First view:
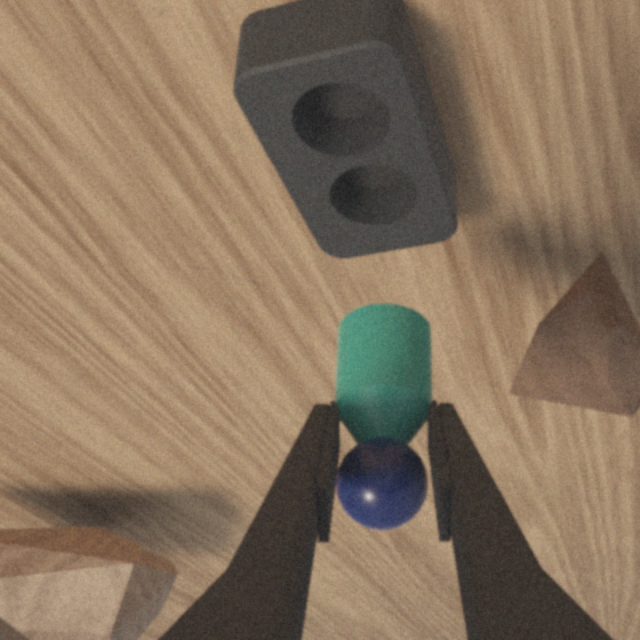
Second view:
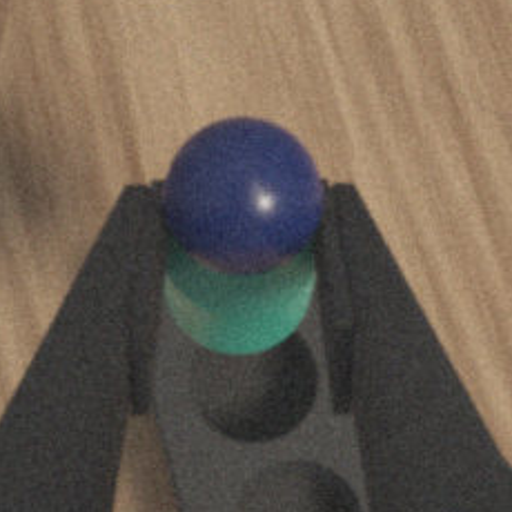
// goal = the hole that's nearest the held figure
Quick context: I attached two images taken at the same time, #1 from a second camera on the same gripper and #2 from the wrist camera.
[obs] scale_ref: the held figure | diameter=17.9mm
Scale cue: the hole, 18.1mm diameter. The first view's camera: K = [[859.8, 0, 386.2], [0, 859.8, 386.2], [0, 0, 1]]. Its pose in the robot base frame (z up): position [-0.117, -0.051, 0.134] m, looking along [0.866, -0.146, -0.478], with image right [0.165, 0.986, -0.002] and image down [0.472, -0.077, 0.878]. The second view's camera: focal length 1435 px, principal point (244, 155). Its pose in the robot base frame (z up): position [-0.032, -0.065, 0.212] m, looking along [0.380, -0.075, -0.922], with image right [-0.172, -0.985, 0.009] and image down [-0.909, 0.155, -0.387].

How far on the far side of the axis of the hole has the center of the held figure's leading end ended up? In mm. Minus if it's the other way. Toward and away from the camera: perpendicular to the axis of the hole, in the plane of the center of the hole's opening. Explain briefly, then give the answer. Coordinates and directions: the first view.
The first view: leading end at (384, 329), hole at (373, 196)
The second view: leading end at (237, 282), hole at (253, 378)
Let g be the gap along the axis, d the offset away from the first view's camera, and s the offset to the right in the first view
s ≈ 2.4 mm
In the first view it looks 25.0 mm out along the axis: 0.75 g + 0.66 d - 0.01 s = 25.0
In the second view it looks 11.3 mm out along the axis: 0.24 g + 0.97 d - 0.05 s = 11.3
Solving: g = 29.4 mm, d = 4.5 mm
Answer: 4.5
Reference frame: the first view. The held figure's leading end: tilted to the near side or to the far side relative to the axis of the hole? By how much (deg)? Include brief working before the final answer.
Leading end at (384, 329)
30 mm back along its center line: (382, 470)
If it were straight, that would be at (384, 473)
The difference has a component of 2.4 px to the near side
At about 2.23 px/mm, that's 2.4 / 2.23 = 1.1 mm
Its tail end leans asin(1.1 / 30) = 2° that way, so its leading end points to the far side
Answer: far side, 2°
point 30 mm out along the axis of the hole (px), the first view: (372, 319)
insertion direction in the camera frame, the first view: [0.00, -0.88, 0.48]
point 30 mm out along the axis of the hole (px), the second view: (257, 317)
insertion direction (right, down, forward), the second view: [-0.01, 0.39, 0.92]
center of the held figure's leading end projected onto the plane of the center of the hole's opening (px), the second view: (236, 346)
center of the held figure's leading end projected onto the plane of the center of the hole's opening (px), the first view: (385, 210)
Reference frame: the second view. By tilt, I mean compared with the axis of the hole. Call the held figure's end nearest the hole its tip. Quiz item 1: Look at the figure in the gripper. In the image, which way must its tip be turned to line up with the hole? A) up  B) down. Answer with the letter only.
B
